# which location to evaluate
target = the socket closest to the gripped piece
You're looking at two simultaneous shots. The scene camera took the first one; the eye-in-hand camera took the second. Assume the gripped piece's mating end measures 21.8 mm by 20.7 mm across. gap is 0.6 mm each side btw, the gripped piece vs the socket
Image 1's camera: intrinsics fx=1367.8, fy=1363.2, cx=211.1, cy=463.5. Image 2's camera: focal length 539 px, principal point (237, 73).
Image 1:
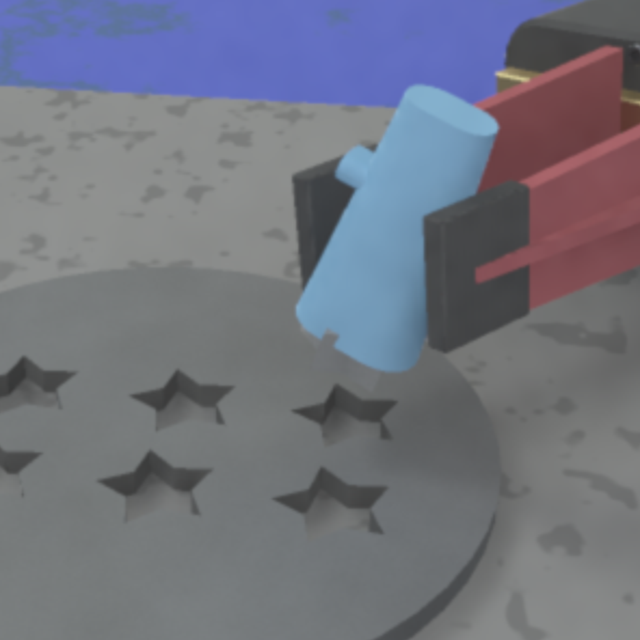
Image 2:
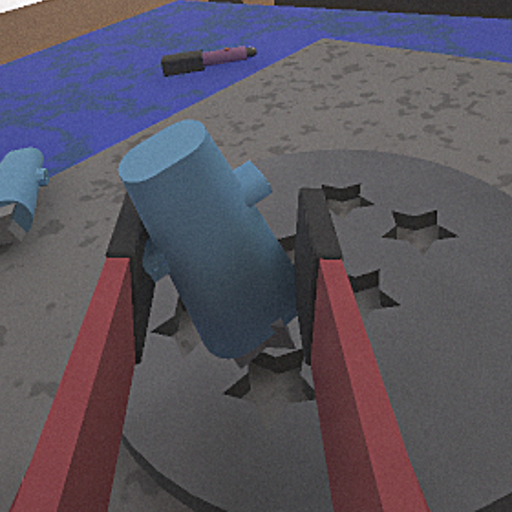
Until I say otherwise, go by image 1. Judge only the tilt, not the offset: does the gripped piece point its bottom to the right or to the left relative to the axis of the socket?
Left
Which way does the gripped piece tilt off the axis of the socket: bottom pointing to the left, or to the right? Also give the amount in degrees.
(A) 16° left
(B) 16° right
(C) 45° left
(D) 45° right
A
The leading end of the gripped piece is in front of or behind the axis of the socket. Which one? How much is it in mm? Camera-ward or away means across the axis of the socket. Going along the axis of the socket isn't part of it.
2 mm in front
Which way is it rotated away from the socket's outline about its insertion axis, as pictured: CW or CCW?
CW
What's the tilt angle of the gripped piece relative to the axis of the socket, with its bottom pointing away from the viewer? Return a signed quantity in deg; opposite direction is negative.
2
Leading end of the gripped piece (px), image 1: (346, 357)
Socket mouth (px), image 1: (348, 415)
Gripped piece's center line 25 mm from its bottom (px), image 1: (388, 258)
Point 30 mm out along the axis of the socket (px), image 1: (356, 295)
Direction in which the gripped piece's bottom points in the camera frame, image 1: [-0.26, 0.72, 0.64]
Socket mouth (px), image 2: (272, 381)
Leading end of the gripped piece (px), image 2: (261, 324)
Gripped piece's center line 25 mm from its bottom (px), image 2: (224, 259)
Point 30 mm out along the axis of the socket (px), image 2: (257, 285)
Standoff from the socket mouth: 16 mm
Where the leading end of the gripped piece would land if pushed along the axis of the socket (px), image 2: (270, 373)
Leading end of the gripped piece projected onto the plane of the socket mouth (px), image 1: (342, 420)
